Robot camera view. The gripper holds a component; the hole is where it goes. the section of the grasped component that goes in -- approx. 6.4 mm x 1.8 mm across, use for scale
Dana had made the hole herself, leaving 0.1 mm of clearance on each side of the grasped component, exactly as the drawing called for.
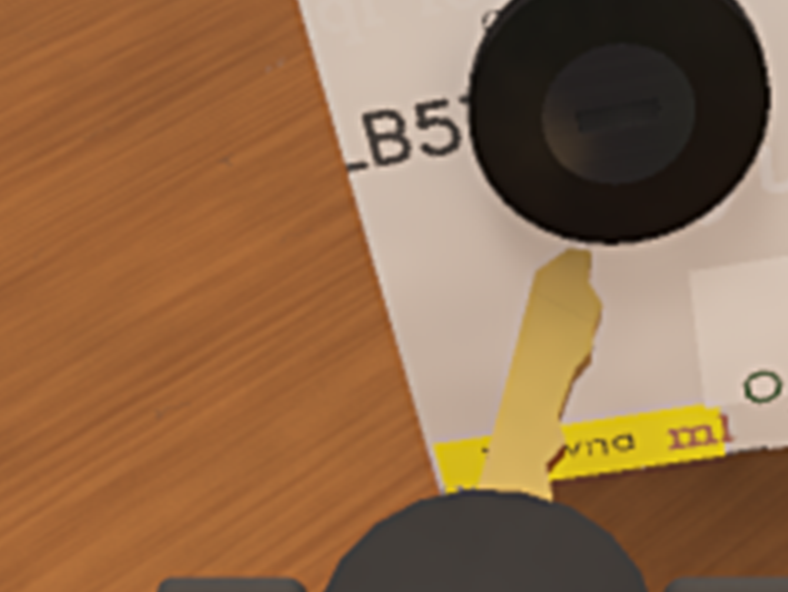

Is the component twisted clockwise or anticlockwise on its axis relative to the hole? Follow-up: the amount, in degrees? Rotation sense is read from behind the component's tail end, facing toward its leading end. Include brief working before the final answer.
Across its leading end, its midline runs from (569, 254) to (591, 258)
Matched to the hole, that would run from (569, 256) to (591, 256)
So it's rolled about 11° clockwise
Answer: 11 degrees clockwise
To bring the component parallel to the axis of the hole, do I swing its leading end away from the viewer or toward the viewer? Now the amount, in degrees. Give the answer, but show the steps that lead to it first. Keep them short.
Leading end at (580, 256)
30 mm back along its center line: (504, 565)
If it were straight, that would be at (599, 501)
The difference has a component of 72.3 px away from the viewer
At about 10.16 px/mm, that's 72.3 / 10.16 = 7.1 mm
Its tail end leans asin(7.1 / 30) = 14° that way, so its leading end points toward the viewer
Answer: 14 degrees away
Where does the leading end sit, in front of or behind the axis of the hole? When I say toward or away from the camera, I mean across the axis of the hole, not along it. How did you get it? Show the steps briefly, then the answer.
Leading end at (580, 256), hole at (618, 116)
Gap along the axis ≈ 6.3 mm
Pushed straight in, it lands at (577, 214)
Its miss has a component of 92.9 px away from the viewer
Scale that way ≈ 10.66 px/mm
Offset = 92.9 / 10.66 = 8.7 mm
Answer: Behind
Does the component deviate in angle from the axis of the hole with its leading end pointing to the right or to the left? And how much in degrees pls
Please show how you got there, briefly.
Leading end at (580, 256)
30 mm back along its center line: (504, 565)
If it were straight, that would be at (599, 501)
The difference has a component of 105.2 px to the left
At about 14.0 px/mm, that's 105.2 / 14.0 = 7.5 mm
Its tail end leans asin(7.5 / 30) = 14° that way, so its leading end points to the right
Answer: 14 degrees right
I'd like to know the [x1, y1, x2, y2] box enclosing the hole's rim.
[576, 97, 660, 134]
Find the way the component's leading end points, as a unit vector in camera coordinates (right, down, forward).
[0.22, -0.86, 0.47]
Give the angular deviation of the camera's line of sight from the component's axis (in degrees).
50
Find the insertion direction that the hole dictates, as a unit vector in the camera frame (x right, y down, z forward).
[0.00, -0.71, 0.70]
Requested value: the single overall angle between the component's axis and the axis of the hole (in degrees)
20
